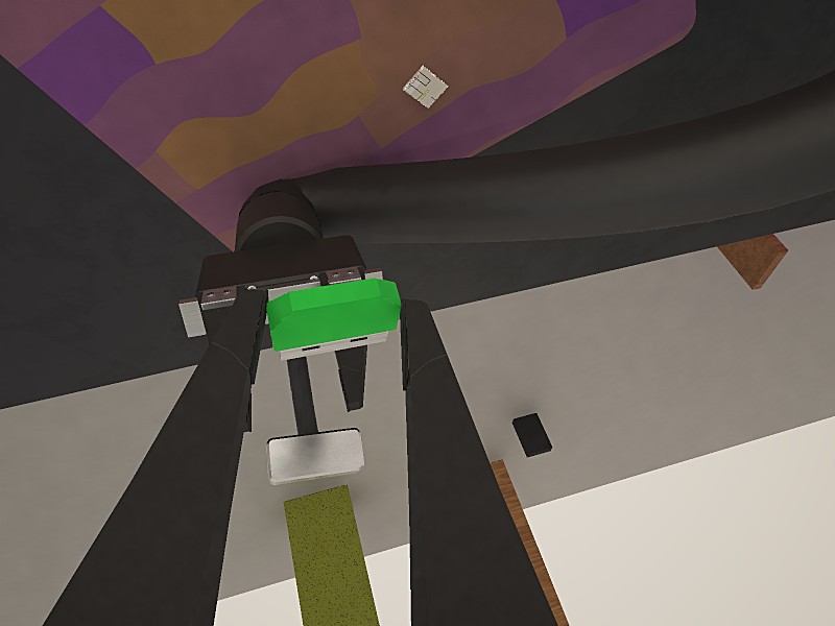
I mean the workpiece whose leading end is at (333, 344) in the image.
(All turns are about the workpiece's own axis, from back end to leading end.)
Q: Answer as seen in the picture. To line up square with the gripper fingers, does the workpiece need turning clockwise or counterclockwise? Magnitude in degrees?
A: clockwise, 15°
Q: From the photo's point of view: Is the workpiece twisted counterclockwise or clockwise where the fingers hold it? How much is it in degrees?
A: counterclockwise, 15°
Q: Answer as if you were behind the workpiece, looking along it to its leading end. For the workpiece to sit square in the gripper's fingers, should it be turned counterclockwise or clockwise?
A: clockwise
